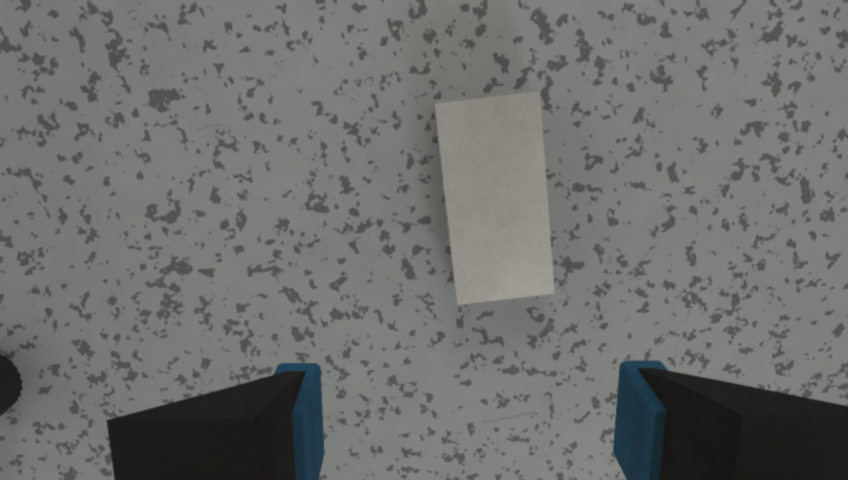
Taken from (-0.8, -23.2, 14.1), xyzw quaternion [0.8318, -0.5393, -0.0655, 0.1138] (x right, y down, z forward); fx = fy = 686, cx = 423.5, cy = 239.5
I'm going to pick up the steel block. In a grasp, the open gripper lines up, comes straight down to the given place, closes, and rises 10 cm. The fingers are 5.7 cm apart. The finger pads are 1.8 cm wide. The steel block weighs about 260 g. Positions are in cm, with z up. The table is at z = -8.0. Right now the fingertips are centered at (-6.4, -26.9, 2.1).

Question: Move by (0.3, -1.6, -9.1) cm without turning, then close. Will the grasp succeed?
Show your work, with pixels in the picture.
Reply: Open fingertips: (408, 278) and (583, 277)
Their height above the table: 1.0 cm
Way in: clear.
The fingers overlap it by 0.8 cm from their tips.
Width at the pads: 3.1 cm
Once gripped, the pads press on it head-on.
Weight: about 260 g
Center of mass: (493, 196), 2.6 cm horizontally from the middle of where it's gripped
The pads can hold that.
Answer: Yes.

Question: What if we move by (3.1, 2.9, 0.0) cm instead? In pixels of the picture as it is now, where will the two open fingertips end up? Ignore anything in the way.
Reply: (238, 211) and (556, 209)

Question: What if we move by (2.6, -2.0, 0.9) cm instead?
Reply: (479, 354) and (801, 352)
